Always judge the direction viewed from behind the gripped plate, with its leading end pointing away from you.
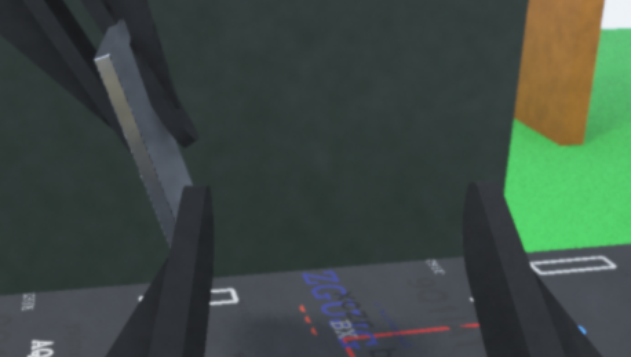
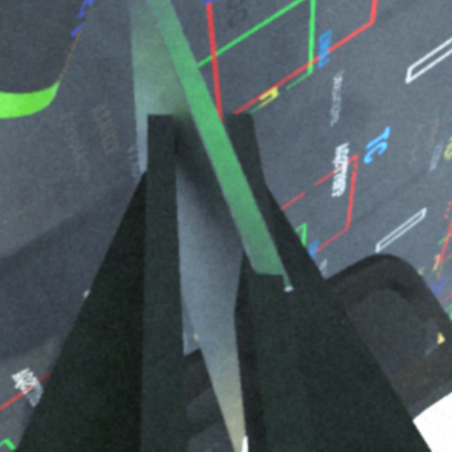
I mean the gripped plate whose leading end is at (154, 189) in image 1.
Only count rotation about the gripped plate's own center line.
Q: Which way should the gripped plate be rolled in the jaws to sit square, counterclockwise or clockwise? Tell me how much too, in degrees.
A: Clockwise, 15.1 degrees
